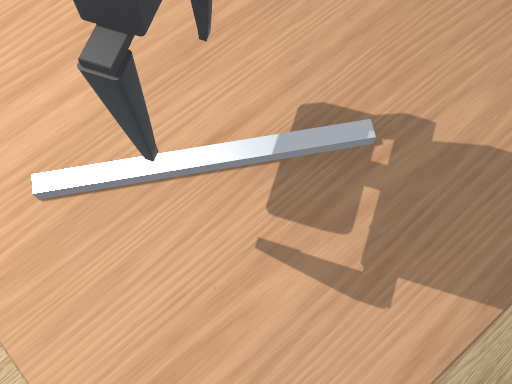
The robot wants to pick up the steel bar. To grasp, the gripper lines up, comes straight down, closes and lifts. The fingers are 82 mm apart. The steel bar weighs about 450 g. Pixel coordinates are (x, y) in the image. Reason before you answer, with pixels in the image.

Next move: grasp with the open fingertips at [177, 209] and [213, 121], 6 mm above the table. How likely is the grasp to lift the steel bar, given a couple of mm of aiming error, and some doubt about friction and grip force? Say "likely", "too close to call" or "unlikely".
Way in: clear.
The fingers overlap it by 7 mm from their tips.
They meet a corner or a slope.
That's too steep for friction to hold.
Answer: unlikely
